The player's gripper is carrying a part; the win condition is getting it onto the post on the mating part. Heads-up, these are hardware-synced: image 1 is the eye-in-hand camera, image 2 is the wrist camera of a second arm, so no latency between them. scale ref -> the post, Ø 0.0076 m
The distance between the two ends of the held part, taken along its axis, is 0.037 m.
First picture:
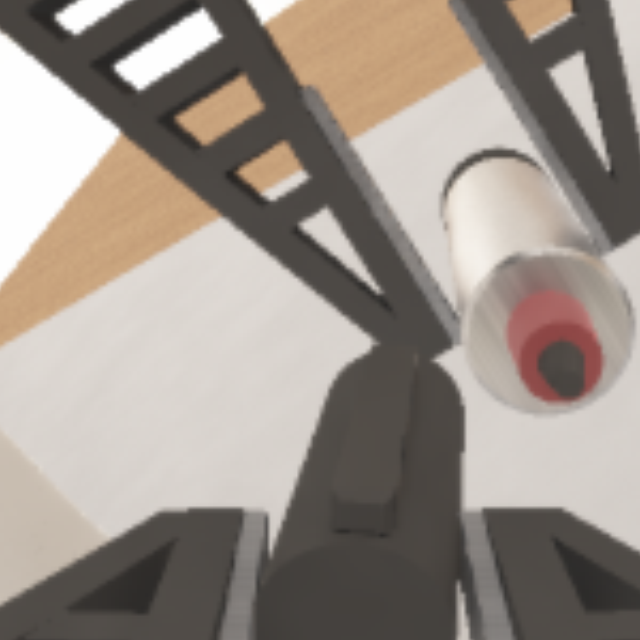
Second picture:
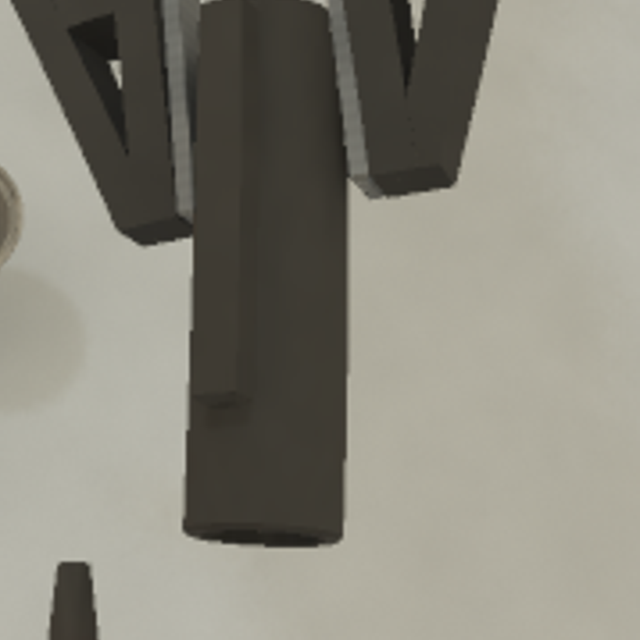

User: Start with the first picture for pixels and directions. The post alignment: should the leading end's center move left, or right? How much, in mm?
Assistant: right, 13.3 mm
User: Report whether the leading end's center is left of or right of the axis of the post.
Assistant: left
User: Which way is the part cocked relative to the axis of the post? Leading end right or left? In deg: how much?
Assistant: right, 2.6°
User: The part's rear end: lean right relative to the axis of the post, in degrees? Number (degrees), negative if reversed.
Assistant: -2.6
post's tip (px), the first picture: (569, 385)
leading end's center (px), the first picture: (394, 414)
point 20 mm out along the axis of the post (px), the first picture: (604, 473)
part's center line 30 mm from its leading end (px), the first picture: (363, 579)
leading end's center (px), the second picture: (262, 538)
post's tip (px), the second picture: (73, 563)
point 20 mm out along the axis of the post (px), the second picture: (75, 287)
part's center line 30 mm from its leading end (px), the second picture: (271, 118)
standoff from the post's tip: 1.3 mm
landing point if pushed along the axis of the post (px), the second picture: (262, 558)
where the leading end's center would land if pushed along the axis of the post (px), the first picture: (394, 409)
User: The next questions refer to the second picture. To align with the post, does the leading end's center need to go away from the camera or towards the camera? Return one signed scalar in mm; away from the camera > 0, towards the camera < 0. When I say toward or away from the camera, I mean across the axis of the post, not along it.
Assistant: +4.3
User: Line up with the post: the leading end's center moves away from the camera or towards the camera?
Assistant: away
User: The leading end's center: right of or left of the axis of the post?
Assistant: right
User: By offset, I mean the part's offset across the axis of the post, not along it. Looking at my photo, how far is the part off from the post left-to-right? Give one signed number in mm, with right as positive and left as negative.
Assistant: +12.6 mm
